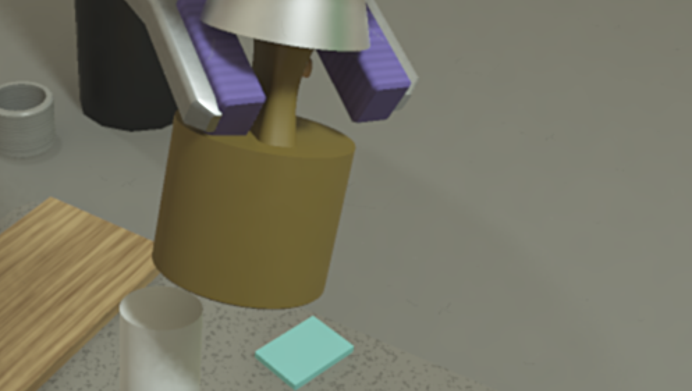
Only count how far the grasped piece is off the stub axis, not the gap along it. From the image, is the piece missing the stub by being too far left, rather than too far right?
No
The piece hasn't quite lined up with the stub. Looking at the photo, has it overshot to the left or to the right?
It has overshot to the right.
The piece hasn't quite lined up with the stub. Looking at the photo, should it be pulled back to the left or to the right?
It should be pulled back to the left.
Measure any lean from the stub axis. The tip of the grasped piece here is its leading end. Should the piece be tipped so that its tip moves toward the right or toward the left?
Its tip should move toward the right.
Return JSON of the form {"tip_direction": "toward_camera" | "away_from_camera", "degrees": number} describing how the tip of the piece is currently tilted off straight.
{"tip_direction": "toward_camera", "degrees": 7}
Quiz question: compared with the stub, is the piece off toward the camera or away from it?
Toward it
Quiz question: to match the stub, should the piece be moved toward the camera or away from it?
Away from it
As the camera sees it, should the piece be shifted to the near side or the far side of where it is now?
the far side
